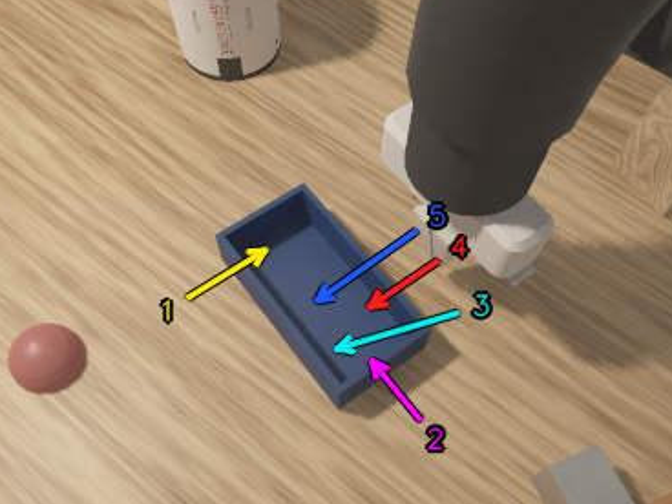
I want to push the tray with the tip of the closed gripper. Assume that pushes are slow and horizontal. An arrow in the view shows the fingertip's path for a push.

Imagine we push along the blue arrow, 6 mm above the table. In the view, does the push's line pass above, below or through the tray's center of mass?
Through it

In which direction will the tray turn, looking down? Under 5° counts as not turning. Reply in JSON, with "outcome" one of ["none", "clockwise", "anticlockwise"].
{"outcome": "none"}
